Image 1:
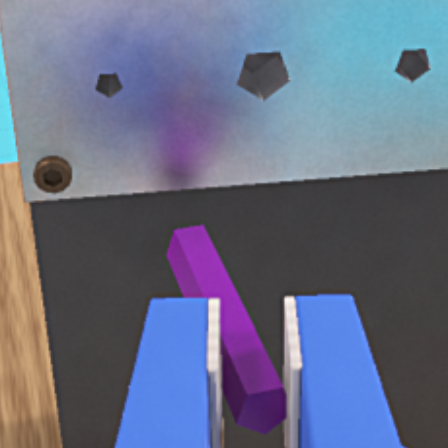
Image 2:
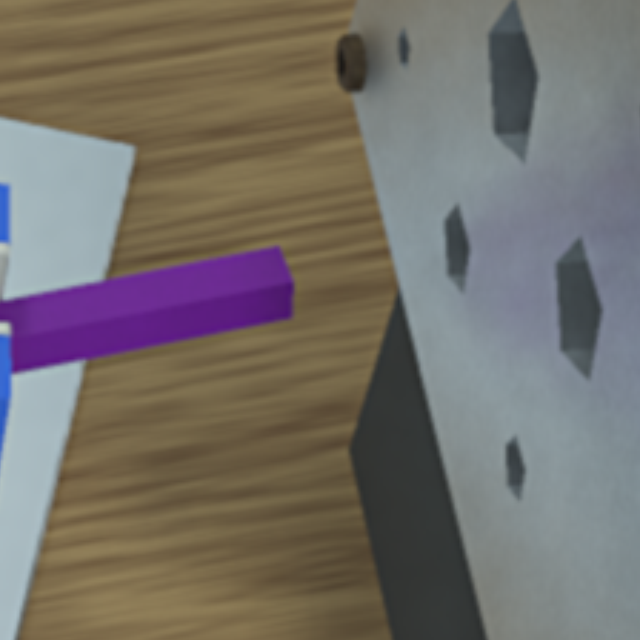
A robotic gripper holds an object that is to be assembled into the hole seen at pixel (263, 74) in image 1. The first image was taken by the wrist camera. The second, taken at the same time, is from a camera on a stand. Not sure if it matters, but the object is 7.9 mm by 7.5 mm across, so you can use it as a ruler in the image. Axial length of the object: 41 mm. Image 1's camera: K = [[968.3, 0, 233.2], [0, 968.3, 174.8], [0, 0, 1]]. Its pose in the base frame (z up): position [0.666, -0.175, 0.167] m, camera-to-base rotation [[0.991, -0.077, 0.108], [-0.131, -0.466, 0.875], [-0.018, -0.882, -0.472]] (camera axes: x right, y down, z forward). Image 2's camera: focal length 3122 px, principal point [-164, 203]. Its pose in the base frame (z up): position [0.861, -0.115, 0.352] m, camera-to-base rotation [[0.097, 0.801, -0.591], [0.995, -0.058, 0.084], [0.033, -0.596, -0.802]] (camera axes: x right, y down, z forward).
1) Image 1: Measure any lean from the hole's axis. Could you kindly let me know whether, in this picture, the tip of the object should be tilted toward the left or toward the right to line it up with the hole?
The tip should be tilted toward the right.

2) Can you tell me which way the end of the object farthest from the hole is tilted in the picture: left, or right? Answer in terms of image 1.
Right

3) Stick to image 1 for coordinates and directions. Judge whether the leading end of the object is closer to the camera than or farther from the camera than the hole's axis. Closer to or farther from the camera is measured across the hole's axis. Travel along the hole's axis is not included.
Farther

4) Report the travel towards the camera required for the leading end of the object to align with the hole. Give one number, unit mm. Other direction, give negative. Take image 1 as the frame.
21

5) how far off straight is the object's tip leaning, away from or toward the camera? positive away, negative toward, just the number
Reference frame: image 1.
-3°

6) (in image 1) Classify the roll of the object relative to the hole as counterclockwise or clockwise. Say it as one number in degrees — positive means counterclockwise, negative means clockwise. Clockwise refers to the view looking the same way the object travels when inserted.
0

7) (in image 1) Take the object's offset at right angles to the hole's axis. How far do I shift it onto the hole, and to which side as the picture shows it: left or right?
19 mm to the right

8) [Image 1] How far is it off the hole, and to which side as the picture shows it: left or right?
19 mm to the left
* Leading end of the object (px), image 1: [189, 244]
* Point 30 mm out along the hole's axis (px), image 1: [298, 156]
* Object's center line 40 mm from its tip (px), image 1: [262, 405]
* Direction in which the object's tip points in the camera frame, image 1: [-0.28, -0.46, 0.84]
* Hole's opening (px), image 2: [456, 248]
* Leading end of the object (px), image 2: [282, 281]
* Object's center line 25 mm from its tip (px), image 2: [57, 326]
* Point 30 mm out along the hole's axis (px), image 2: [154, 266]
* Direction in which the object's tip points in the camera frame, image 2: [0.97, -0.19, 0.16]
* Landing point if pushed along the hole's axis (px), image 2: [383, 275]
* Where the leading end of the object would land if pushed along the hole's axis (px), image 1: [183, 211]

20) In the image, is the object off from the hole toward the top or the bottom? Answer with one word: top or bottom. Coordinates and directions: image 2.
bottom
